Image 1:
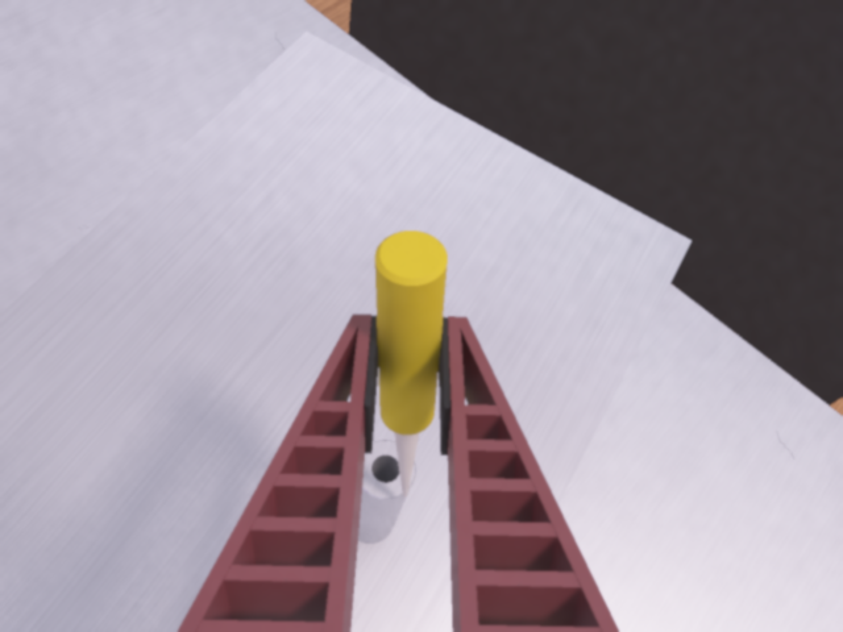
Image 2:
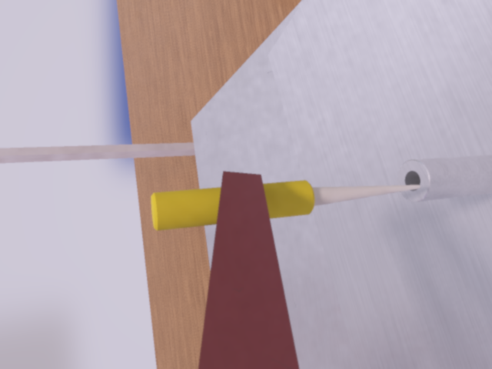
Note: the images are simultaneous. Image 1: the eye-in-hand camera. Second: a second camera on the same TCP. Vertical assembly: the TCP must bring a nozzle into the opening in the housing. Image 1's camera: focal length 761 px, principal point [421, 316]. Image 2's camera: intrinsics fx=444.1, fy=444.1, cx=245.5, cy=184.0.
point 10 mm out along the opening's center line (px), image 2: [396, 182]
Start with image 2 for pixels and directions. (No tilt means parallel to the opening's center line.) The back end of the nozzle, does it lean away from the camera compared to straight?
Yes
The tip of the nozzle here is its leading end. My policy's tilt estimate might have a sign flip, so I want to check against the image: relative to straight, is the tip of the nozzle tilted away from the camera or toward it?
The tip is tilted toward the camera.
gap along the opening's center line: 8.6 mm
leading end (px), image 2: [419, 186]
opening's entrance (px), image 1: [385, 468]
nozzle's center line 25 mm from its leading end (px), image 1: [406, 459]
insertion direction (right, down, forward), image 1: [-0.14, 0.48, 0.87]
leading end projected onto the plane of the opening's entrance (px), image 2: [433, 185]
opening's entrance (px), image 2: [412, 180]
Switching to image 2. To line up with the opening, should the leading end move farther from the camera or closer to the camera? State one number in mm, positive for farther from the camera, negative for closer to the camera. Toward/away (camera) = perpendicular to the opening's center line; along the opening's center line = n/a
11.7
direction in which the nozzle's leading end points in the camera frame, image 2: [0.96, -0.08, 0.27]
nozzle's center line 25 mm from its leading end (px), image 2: [367, 191]
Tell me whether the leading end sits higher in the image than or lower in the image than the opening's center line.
lower
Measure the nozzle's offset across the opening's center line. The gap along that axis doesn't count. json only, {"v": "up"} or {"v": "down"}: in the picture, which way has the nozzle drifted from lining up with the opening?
{"v": "down"}
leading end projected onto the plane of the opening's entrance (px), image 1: [402, 502]
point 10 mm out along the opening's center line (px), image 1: [389, 458]
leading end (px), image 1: [405, 494]
